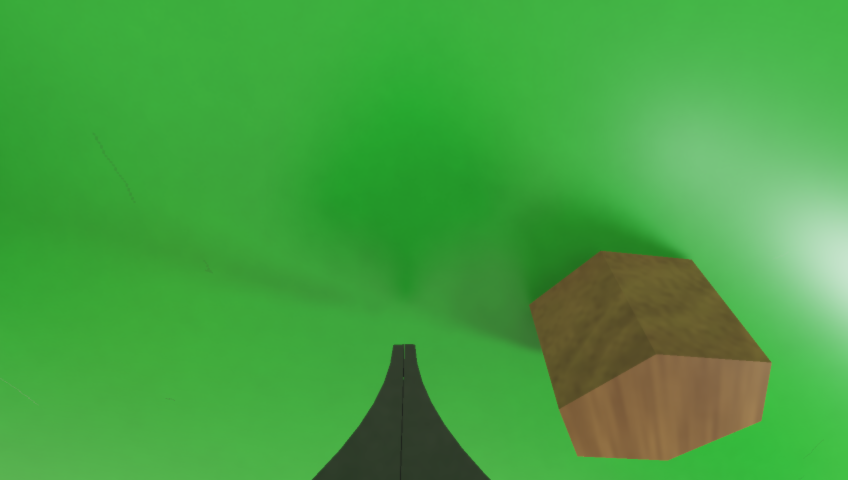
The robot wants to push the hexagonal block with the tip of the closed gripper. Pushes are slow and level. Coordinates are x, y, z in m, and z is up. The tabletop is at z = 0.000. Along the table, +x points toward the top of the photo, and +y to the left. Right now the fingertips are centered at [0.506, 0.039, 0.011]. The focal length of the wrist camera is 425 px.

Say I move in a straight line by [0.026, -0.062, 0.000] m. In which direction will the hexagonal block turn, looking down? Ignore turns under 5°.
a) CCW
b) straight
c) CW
c

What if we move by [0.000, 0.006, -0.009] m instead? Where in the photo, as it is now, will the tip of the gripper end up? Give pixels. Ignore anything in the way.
[383, 323]
